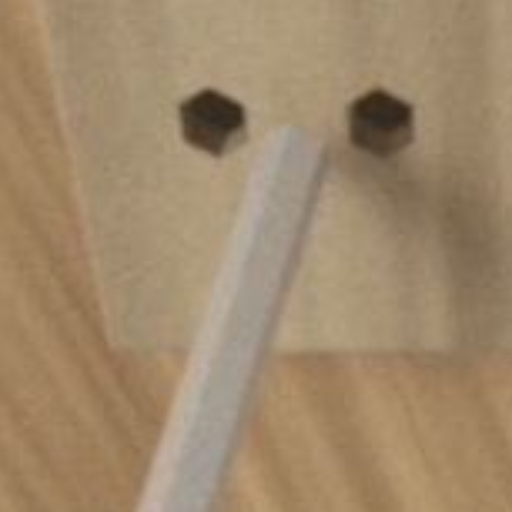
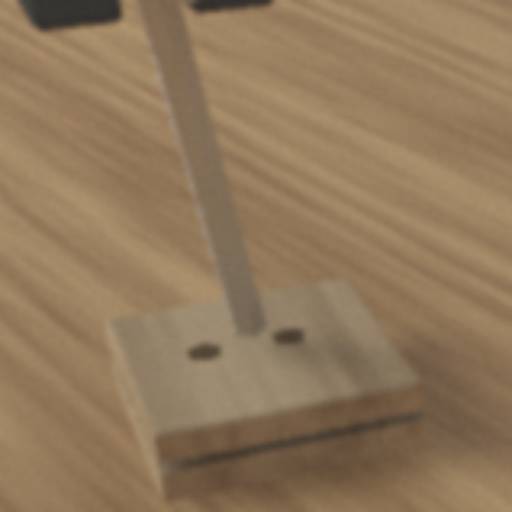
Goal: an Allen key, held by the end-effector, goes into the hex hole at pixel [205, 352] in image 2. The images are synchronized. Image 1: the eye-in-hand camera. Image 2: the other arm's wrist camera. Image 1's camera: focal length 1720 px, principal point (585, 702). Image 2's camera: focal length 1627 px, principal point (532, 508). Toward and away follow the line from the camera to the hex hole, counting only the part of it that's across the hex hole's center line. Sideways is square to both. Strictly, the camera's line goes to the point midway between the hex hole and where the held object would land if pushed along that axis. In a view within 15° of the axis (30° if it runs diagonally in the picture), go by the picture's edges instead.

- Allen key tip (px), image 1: (299, 144)
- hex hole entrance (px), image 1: (213, 123)
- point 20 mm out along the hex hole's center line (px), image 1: (159, 269)
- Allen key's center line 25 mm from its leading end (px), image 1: (196, 459)
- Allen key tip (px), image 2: (250, 325)
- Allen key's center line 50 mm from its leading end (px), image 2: (169, 42)
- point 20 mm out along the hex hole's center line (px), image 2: (187, 210)
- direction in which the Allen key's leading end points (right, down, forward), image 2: [0.02, 0.49, 0.87]
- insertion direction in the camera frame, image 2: [0.00, 0.83, 0.57]
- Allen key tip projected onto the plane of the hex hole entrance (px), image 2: (252, 344)
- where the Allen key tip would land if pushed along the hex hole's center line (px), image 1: (304, 126)

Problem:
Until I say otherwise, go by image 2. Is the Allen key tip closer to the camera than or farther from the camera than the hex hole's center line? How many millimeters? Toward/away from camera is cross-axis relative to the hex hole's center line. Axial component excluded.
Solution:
farther, 1.0 mm

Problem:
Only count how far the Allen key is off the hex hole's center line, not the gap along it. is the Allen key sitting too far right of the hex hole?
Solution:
yes

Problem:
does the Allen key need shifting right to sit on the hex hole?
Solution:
no

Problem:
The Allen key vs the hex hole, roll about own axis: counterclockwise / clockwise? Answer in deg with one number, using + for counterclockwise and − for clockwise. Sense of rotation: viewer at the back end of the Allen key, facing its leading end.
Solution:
0

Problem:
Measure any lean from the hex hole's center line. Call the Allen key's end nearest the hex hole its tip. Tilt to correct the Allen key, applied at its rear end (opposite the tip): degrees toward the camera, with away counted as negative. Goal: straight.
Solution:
-25°

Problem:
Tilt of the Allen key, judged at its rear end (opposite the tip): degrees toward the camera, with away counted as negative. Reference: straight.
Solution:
25°
